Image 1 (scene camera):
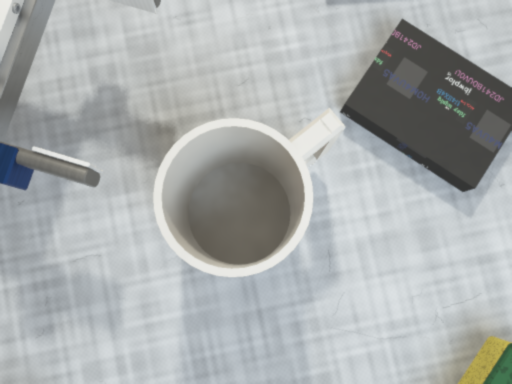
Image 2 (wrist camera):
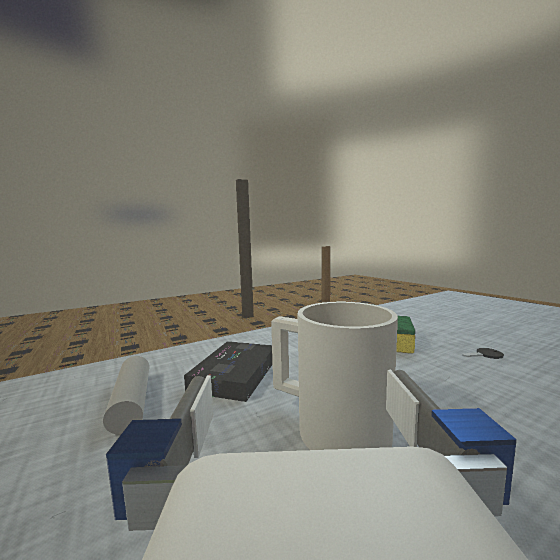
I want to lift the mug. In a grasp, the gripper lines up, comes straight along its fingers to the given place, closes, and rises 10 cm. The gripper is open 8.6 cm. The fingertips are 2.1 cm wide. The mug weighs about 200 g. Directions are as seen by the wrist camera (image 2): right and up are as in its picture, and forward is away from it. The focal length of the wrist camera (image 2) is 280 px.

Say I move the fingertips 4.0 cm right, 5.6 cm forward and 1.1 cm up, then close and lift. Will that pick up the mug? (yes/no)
yes

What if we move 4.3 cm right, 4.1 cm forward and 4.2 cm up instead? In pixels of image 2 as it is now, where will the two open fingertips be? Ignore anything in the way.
(294, 302) and (428, 298)

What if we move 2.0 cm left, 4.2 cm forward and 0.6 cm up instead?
(197, 358) and (330, 354)

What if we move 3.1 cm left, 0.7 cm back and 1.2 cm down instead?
(141, 427) and (325, 421)

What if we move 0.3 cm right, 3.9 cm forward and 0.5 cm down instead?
(232, 377) and (367, 373)
